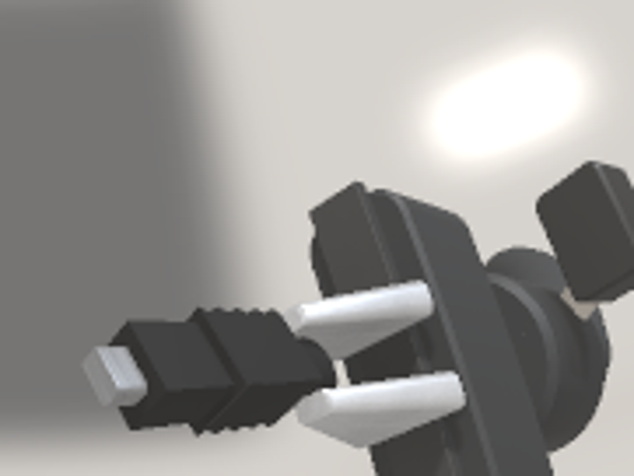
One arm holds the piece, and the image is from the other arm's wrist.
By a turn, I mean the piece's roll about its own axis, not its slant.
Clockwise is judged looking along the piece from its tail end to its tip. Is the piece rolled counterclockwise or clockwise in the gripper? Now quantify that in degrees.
16.7° clockwise
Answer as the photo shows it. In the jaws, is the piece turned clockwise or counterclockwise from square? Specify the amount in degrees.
16.7° counterclockwise
